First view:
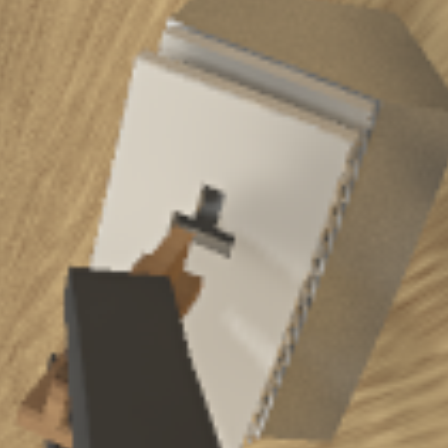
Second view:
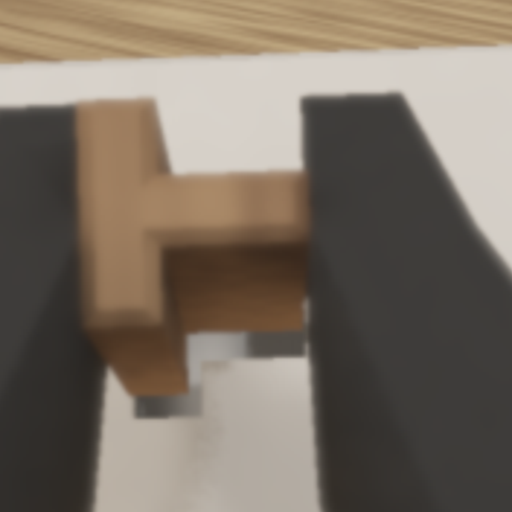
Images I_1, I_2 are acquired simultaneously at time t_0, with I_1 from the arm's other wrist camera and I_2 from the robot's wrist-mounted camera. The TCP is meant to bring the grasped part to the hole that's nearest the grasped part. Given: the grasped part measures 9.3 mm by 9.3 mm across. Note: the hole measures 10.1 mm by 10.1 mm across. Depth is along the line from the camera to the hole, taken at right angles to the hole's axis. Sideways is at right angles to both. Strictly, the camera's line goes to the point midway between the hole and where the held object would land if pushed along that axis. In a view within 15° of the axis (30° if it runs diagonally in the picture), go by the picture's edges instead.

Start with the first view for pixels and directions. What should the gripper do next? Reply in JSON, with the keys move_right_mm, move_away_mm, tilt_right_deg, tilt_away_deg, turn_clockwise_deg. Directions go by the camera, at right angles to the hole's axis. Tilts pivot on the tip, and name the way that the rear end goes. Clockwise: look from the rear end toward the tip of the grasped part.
{"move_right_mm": 0.0, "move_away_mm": 0.0, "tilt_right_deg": 0, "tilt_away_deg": 0, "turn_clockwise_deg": 0}
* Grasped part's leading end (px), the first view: (178, 254)
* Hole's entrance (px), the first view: (206, 217)
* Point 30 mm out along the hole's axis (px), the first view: (124, 324)
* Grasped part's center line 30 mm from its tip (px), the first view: (85, 375)
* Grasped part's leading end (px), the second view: (214, 307)
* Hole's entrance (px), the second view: (218, 328)
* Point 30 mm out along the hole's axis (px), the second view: (205, 265)
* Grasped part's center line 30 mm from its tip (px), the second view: (199, 233)
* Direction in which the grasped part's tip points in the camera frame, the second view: [0.03, 0.18, 0.98]
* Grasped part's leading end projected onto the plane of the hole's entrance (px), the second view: (218, 328)
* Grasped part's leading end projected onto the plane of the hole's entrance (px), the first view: (206, 217)
